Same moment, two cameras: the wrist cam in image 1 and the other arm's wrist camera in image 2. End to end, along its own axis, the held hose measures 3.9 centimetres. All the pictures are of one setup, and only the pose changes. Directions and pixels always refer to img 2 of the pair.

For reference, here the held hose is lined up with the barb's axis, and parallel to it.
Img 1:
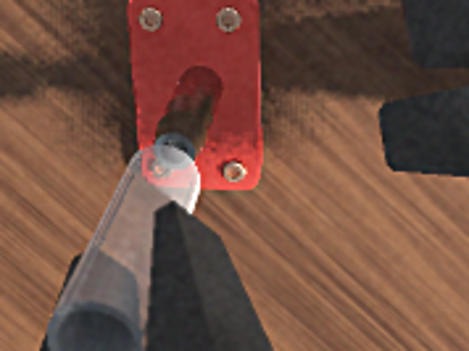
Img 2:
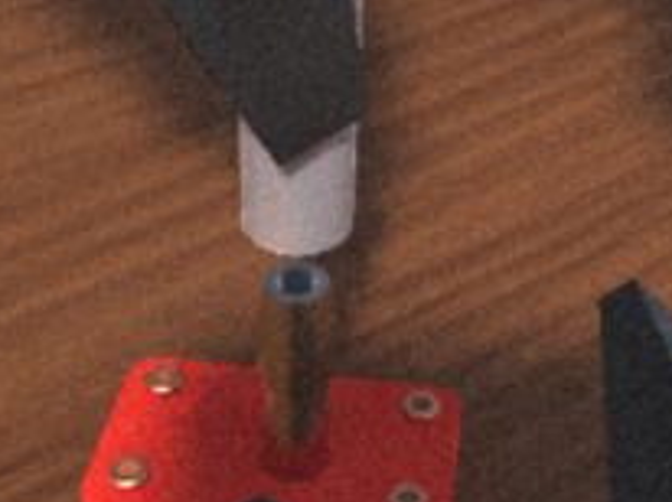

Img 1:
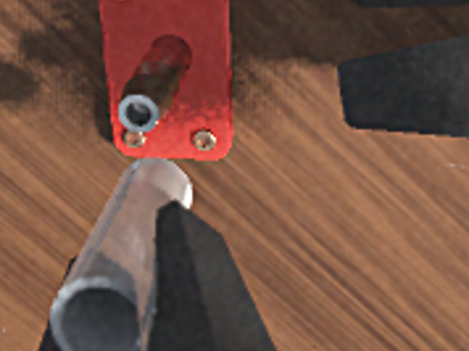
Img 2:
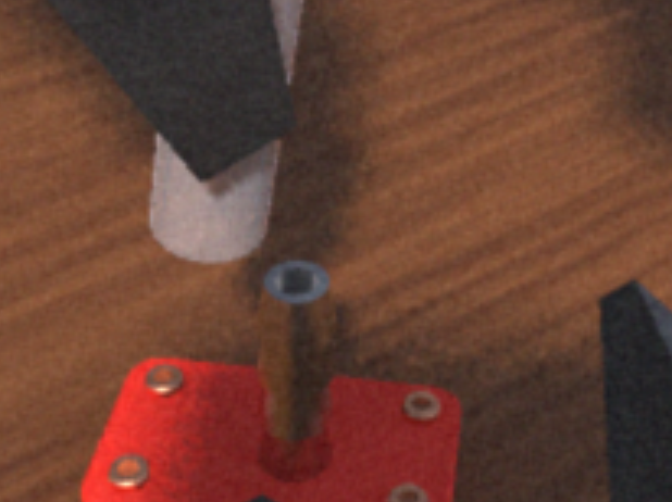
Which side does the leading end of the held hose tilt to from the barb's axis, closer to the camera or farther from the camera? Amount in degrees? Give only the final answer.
farther, 5°
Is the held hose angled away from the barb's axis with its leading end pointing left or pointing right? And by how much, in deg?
left, 7°
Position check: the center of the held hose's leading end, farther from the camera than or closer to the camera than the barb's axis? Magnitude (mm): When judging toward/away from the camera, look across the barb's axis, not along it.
closer, 3.0 mm
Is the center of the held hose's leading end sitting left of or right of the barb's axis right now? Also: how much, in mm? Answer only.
left, 9.7 mm
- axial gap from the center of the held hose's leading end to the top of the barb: 11.1 mm

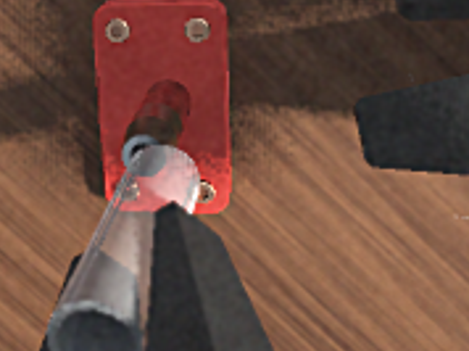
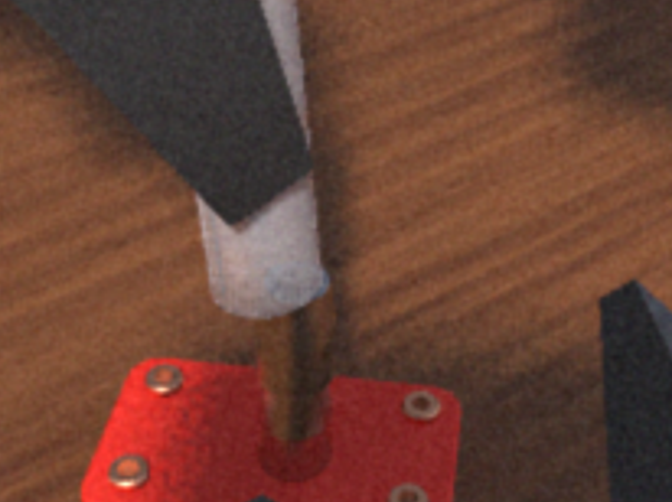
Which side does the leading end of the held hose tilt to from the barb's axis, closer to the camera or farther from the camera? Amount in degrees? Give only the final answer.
closer, 5°
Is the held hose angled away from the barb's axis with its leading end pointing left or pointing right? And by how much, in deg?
right, 5°
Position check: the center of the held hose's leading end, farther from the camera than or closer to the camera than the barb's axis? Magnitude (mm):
closer, 3.0 mm
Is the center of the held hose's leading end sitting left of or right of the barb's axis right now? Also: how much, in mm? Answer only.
left, 3.4 mm
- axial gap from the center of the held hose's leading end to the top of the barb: 2.0 mm

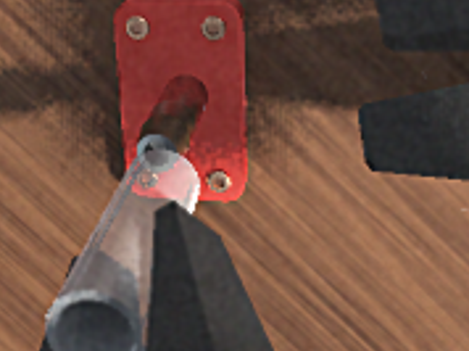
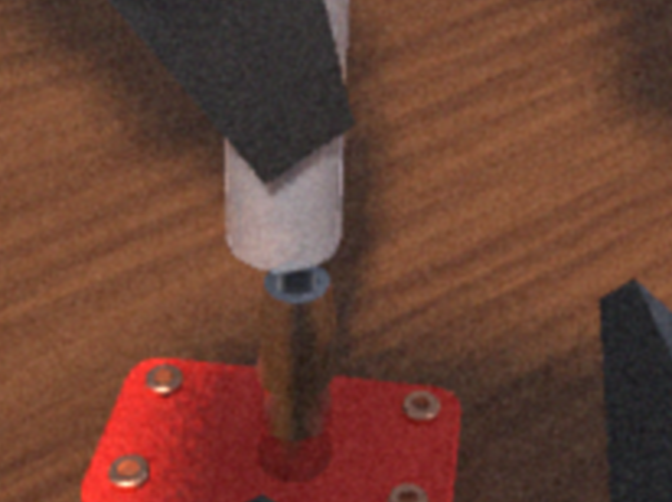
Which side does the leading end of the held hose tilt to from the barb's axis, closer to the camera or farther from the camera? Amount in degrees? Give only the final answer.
0°
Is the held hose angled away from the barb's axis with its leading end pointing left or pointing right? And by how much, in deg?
0°
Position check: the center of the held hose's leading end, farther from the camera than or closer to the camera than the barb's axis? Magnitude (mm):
closer, 2.7 mm
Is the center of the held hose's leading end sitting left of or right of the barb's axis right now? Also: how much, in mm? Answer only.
left, 1.5 mm
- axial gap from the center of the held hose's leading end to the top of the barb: 8.8 mm

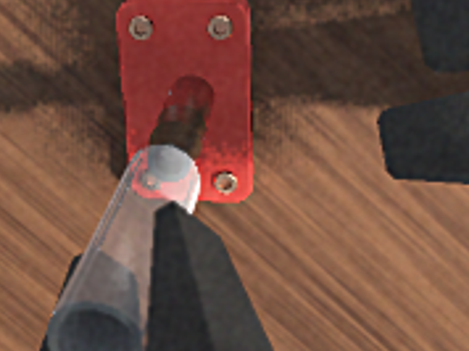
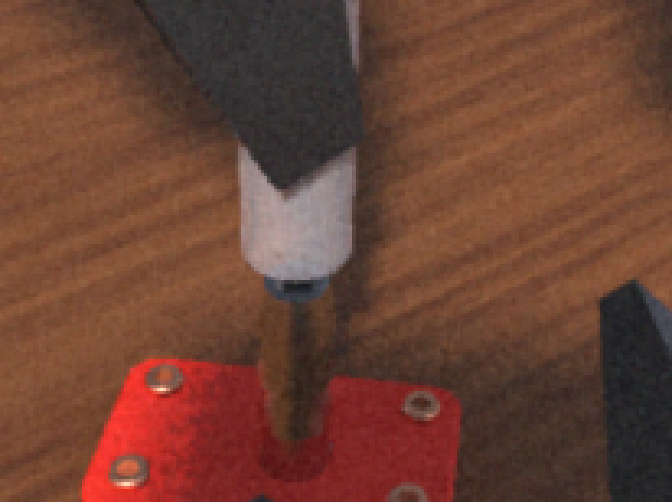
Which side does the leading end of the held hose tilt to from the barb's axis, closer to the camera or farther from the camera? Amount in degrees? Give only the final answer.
closer, 2°
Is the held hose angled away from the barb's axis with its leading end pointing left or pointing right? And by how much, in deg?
0°
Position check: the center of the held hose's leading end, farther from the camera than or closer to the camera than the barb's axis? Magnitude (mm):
0.0 mm
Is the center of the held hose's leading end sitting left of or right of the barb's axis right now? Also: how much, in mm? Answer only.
0.0 mm
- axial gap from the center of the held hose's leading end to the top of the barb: 4.9 mm
